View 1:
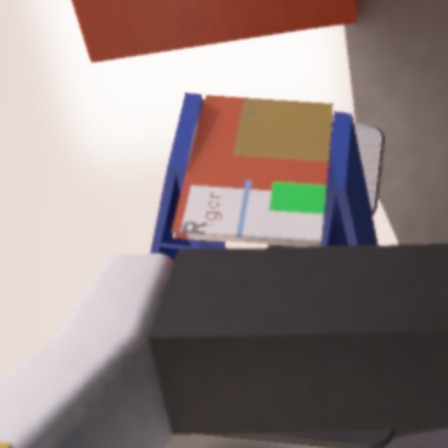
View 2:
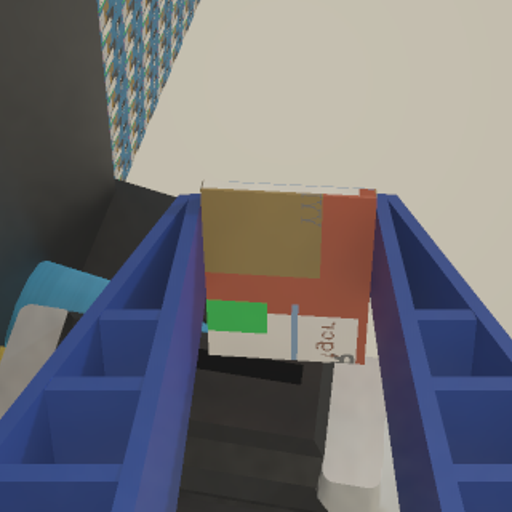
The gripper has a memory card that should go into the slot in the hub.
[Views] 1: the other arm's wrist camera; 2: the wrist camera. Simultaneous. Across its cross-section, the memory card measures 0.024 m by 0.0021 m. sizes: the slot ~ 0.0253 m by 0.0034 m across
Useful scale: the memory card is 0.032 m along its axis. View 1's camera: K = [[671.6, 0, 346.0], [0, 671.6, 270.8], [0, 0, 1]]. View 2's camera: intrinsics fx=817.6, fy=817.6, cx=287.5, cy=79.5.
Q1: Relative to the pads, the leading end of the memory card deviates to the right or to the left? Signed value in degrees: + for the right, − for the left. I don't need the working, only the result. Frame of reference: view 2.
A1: -1
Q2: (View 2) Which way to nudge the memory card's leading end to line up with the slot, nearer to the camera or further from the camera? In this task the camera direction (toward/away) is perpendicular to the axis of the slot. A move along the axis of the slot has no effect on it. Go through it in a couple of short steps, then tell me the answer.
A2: View 2: leading end at (286, 355), slot at (226, 363)
View 1: leading end at (246, 239), slot at (305, 269)
Let g be the gap along the axis, d the offset away from view 2's camera, and s the offset to the right in view 2
s ≈ 9.6 mm
In view 2 it looks 0.2 mm out along the axis: 0.34 g + 0.94 d - 0.09 s = 0.2
In view 1 it looks 4.2 mm out along the axis: 0.58 g + 0.82 d + 0.05 s = 4.2
Solving: g = 9.9 mm, d = -2.4 mm
Answer: further
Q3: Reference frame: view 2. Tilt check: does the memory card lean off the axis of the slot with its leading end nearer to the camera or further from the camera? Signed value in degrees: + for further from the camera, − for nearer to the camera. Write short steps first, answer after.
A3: Leading end at (286, 355)
30 mm back along its center line: (288, 200)
If it were straight, that would be at (294, 269)
The difference has a component of 77.0 px further from the camera
At about 6.79 px/mm, that's 77.0 / 6.79 = 11.3 mm
Its rear end leans asin(11.3 / 30) = 22° that way, so its leading end points nearer to the camera
Answer: -22
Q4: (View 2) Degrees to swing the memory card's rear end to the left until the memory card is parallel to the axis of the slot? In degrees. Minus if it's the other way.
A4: -1
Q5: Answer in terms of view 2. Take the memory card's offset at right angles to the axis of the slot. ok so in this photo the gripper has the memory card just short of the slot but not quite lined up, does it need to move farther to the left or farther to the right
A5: farther to the left
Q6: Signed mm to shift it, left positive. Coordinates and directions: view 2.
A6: 9.6 mm
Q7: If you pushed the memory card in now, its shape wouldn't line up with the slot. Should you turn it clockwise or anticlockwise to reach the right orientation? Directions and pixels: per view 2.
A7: Turn it clockwise.
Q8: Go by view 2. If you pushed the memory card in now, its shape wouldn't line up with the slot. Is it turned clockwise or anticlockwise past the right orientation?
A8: It's turned anticlockwise past it.
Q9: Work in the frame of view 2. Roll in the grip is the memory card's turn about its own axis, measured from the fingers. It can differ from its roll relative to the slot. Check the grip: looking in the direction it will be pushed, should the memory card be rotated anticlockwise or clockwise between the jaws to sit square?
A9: It should be rotated anticlockwise between the jaws.
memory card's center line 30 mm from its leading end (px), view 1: (268, 109)
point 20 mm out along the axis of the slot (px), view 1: (309, 203)
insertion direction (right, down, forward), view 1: [0.02, 0.58, -0.82]
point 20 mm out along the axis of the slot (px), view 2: (223, 314)
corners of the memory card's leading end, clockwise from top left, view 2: (211, 345), (364, 354), (364, 365), (209, 355)
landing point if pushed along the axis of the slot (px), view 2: (284, 376)
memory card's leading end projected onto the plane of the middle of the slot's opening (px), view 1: (240, 274)
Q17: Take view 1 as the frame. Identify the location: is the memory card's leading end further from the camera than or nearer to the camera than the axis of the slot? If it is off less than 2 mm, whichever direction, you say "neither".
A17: further
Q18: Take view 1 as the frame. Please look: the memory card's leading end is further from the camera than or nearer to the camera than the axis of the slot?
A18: further
